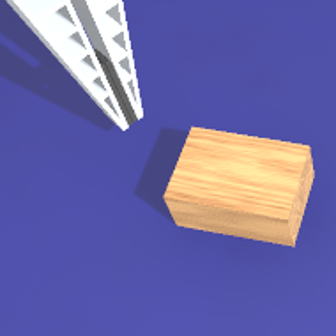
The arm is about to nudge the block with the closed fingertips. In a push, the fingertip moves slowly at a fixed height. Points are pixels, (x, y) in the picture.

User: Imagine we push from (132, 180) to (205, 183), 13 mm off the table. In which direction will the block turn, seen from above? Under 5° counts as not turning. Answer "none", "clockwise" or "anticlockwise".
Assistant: none

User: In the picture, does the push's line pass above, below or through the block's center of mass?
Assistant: Through it
